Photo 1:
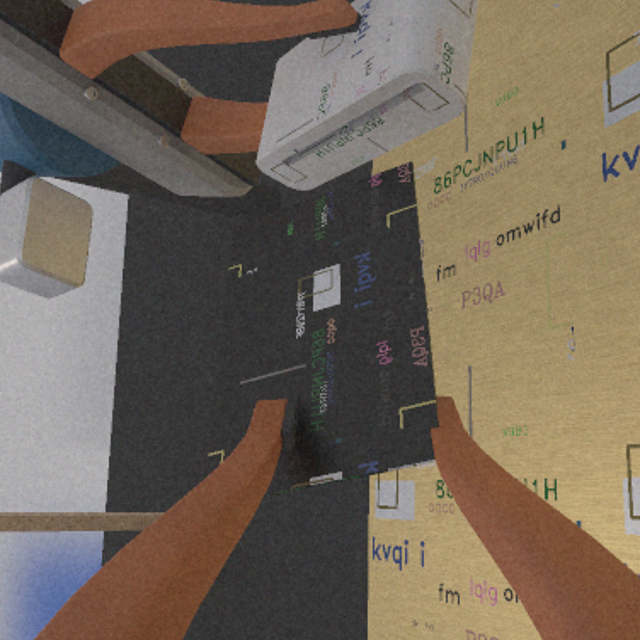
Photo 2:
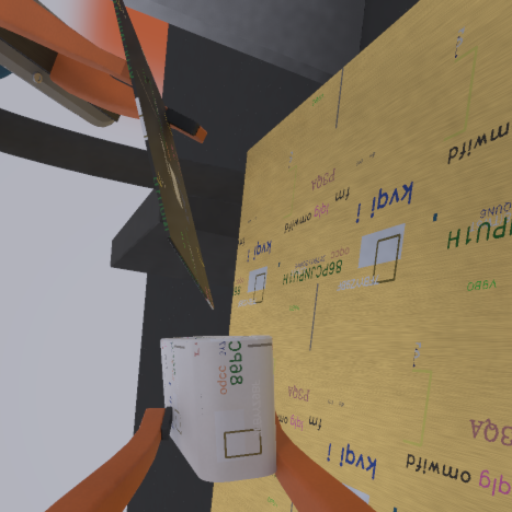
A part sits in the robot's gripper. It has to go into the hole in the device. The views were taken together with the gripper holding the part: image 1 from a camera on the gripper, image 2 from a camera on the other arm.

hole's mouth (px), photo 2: [191, 338]
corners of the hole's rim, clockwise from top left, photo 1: [280, 161], [416, 82], [425, 89], [288, 166]
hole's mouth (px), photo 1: [345, 129]
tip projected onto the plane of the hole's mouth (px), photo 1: [329, 141]
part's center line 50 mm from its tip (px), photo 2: [161, 138]
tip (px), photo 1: [319, 195]
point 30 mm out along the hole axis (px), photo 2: [185, 241]
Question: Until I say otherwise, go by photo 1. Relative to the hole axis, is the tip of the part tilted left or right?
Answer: left
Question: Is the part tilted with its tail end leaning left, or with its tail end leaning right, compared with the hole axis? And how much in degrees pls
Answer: right, 7 degrees
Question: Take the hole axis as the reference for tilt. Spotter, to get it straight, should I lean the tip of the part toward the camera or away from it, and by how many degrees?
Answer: Toward the camera, 20°
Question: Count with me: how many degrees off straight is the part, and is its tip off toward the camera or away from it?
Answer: 20 degrees, away from the camera.
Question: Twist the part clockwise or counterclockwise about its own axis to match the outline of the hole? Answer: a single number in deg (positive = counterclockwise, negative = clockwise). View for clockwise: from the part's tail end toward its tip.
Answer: 23
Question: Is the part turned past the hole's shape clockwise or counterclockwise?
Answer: clockwise
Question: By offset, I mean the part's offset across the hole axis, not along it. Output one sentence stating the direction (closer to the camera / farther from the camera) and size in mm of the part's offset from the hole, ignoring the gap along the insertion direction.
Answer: The part is 6.9 mm farther from the camera.
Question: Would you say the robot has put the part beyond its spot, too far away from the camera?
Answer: Yes
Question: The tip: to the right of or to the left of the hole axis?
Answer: left
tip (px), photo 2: [195, 280]
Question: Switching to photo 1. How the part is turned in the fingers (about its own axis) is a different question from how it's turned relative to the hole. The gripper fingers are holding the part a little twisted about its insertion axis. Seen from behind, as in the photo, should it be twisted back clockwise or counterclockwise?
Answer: Clockwise
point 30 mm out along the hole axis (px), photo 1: [327, 229]
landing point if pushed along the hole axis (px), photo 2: [198, 337]
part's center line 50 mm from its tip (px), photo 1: [317, 343]
